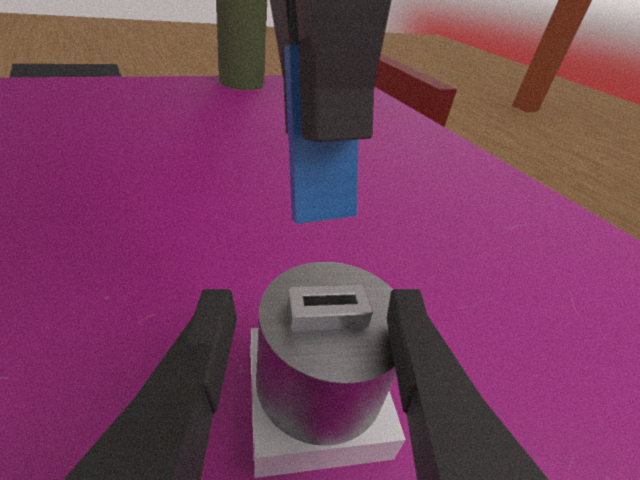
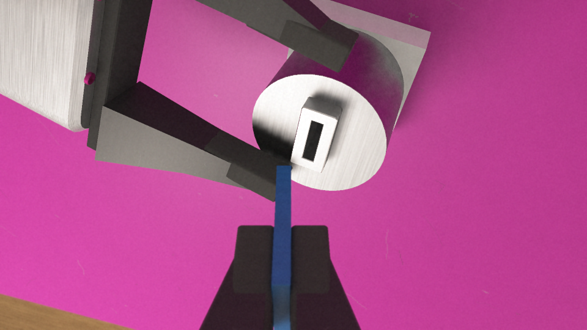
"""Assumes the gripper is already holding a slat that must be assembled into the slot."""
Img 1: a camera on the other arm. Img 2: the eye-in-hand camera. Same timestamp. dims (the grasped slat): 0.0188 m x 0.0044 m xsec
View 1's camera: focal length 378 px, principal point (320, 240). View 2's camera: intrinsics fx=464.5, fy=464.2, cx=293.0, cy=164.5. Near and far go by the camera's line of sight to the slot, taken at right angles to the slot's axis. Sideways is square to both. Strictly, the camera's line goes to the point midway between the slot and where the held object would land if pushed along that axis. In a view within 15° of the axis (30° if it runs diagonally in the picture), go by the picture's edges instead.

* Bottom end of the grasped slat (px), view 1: (324, 218)
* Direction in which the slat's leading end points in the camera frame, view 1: [0.01, 0.93, 0.36]
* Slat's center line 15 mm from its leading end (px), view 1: (324, 166)

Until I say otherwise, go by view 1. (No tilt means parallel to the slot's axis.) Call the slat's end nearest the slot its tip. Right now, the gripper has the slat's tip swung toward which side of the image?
Right

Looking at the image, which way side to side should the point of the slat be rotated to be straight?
Left
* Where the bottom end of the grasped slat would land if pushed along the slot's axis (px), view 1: (311, 299)

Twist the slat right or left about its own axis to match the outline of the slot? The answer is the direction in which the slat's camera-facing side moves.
Left
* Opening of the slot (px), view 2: (312, 141)

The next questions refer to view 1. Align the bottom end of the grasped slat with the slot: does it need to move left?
No

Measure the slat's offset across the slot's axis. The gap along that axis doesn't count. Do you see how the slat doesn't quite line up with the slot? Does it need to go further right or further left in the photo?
It needs to go further right.
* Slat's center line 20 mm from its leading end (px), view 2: (283, 234)
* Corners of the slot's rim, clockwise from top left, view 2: (311, 120), (323, 124), (313, 161), (301, 157)

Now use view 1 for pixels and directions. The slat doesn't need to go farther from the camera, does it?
Yes, it does.

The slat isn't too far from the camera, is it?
No, it isn't.
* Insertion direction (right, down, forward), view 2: [0.33, -0.61, 0.72]
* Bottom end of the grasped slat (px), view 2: (284, 188)

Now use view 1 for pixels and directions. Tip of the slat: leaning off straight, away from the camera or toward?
Toward

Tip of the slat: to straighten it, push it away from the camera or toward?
Away
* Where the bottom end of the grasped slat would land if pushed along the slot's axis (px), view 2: (316, 128)
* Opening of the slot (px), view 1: (330, 299)
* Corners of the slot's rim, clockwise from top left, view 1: (302, 295), (354, 293), (358, 303), (304, 305)
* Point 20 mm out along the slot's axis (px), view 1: (339, 256)
